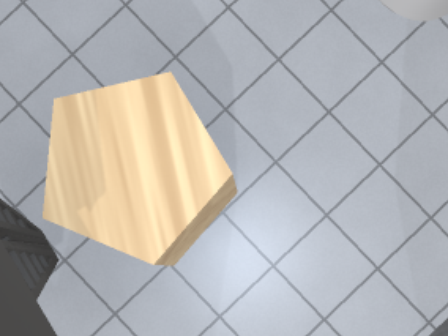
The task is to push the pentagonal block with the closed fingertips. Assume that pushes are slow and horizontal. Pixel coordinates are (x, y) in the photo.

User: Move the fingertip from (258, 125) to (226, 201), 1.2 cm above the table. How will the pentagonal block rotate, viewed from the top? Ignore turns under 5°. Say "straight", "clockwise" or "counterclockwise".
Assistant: clockwise
